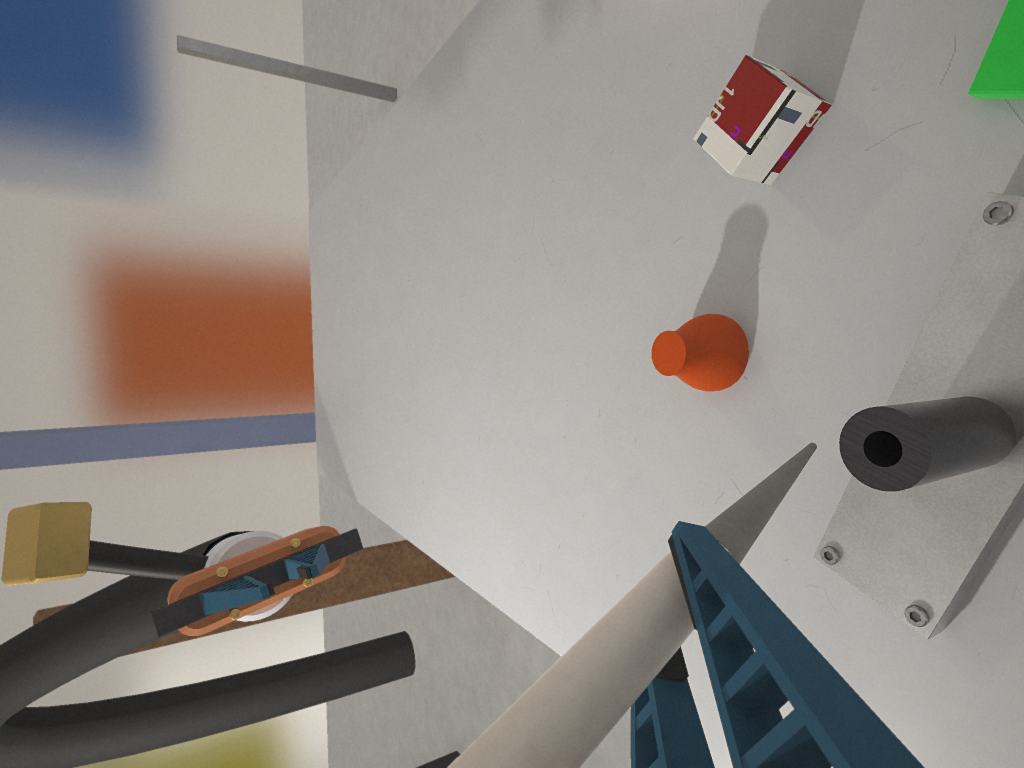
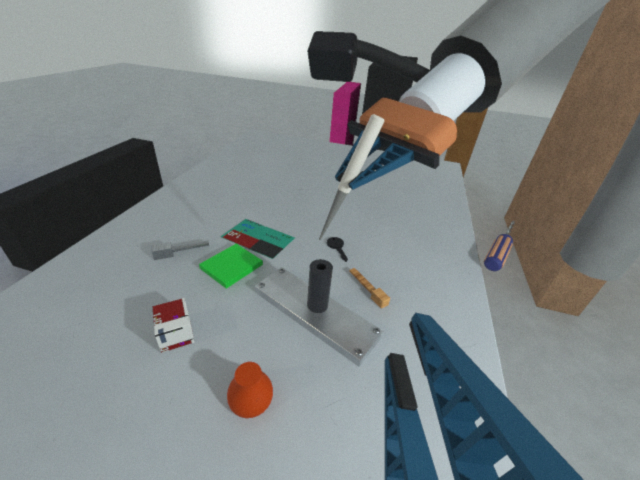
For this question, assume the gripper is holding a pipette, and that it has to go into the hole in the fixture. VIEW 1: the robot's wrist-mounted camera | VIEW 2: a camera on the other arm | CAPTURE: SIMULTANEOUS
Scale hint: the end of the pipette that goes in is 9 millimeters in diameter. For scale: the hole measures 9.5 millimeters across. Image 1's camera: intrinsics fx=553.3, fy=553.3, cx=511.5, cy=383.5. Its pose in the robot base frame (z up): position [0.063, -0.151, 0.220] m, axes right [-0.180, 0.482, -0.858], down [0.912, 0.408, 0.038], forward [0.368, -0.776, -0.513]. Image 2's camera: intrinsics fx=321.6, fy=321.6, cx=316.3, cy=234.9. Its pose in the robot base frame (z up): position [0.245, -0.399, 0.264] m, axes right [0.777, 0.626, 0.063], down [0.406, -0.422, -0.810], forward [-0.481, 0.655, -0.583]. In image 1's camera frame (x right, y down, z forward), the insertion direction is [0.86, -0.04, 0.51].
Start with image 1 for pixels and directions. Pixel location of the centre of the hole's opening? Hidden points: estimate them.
(882, 448)
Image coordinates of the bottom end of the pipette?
(812, 446)
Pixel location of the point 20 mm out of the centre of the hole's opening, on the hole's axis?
(840, 456)
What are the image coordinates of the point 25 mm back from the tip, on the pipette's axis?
(768, 493)
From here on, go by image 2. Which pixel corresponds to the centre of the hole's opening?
(321, 266)
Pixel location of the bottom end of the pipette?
(319, 239)
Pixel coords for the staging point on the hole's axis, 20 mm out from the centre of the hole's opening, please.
(322, 250)
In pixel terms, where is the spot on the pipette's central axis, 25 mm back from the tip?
(330, 216)
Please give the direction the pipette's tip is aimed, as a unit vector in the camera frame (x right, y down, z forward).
[-0.38, 0.81, 0.45]
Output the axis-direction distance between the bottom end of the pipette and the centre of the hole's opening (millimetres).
31.1
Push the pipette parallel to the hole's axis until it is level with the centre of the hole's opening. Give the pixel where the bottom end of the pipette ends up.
(317, 266)
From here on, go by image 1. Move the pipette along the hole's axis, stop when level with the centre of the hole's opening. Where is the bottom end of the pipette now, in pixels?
(881, 434)
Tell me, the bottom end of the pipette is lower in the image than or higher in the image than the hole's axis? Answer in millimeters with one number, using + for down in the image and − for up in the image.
-3.6
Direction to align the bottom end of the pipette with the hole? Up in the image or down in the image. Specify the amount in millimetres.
3.6 mm down
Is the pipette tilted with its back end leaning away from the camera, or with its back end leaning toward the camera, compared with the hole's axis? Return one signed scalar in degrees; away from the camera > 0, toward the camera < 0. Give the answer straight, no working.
-5.9
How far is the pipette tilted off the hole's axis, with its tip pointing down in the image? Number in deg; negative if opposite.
-18.8
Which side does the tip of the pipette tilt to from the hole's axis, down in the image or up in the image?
up
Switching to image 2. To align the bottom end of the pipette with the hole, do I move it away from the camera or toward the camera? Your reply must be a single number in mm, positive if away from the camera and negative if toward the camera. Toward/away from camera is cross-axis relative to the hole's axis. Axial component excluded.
-0.6
